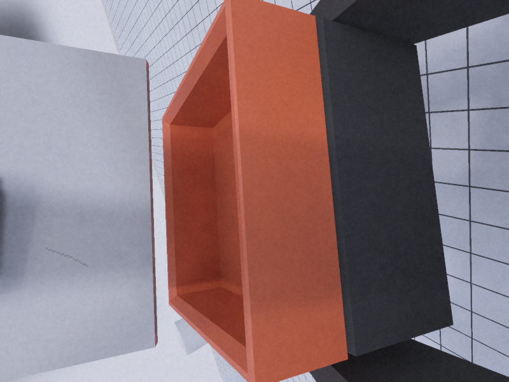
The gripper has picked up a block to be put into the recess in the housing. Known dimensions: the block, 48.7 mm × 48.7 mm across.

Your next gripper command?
It's lined up and straight, so guide it straight in.
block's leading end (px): [137, 207]
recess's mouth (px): [188, 198]
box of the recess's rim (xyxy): [163, 23, 241, 355]
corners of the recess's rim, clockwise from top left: [221, 23], [241, 355], [170, 296], [163, 124]
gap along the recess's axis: 11.8 mm
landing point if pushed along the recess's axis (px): [186, 206]
